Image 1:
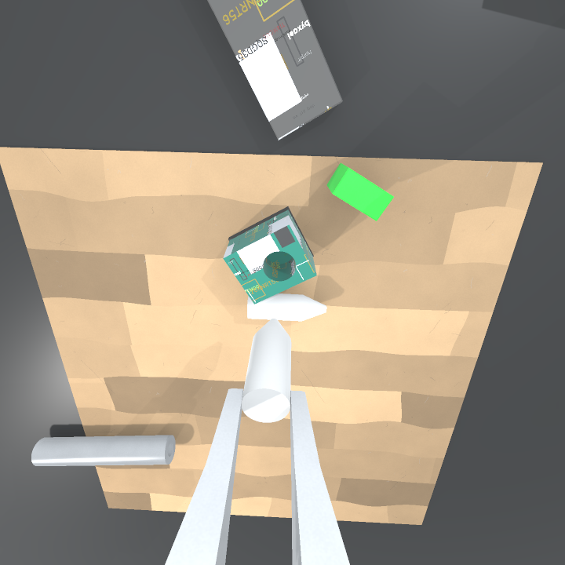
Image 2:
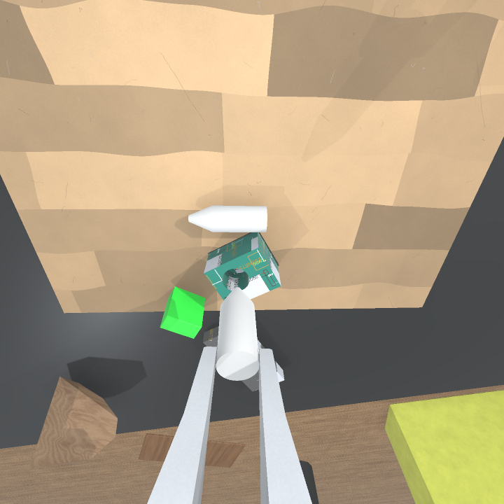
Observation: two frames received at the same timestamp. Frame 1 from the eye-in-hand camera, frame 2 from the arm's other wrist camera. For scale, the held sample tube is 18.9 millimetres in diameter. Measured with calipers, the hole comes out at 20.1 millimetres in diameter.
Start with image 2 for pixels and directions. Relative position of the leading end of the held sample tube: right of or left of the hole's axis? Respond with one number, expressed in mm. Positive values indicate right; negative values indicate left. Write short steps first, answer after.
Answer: Tip at [237, 290], hole at [235, 280]
Gap along the axis ≈ 34.4 mm
Pushed straight in, it lands at [239, 261]
Its miss has a component of 2.1 px right
Scale that way ≈ 1.39 px/mm
Offset = 2.1 / 1.39 = 1.5 mm
Answer: 1.5
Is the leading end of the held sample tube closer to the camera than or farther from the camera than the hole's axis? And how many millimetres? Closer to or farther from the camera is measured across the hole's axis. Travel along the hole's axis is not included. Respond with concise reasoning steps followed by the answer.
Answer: Image 2: tip at [237, 290], hole at [235, 280]
Image 1: tip at [274, 322], hole at [279, 266]
Let g be the gap along the axis, d the offset away from image 2's camera, and s the offset to the right in image 2
s ≈ 1.5 mm
In image 2 it looks 6.1 mm out along the axis: 0.57 g + 0.82 d - 0.01 s = 6.1
In image 1 it looks 29.6 mm out along the axis: 0.44 g - 0.9 d - 0.07 s = 29.6
Solving: g = 34.2 mm, d = -16.3 mm
Answer: closer, 16.3 mm
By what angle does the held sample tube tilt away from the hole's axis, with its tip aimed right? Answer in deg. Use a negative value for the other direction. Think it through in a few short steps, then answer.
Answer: Tip at [237, 290]
50 mm back along its center line: [237, 356]
If it were straight, that would be at [233, 356]
The difference has a component of 4.6 px right
At about 2.22 px/mm, that's 4.6 / 2.22 = 2.1 mm
Its rear end leans asin(2.1 / 50) = 2° that way, so its tip points left
Answer: -2
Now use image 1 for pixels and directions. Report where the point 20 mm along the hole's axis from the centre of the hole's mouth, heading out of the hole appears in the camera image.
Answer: [279, 282]
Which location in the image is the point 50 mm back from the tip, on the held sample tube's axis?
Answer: [266, 395]
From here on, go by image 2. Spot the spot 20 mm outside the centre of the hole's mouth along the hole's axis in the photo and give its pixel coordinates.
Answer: [234, 297]
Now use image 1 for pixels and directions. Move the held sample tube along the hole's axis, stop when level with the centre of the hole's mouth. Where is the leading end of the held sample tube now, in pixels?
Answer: [274, 289]
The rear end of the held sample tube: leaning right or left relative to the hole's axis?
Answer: left
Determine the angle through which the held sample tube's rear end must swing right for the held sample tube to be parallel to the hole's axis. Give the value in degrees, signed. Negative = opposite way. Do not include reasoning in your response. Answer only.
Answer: 2
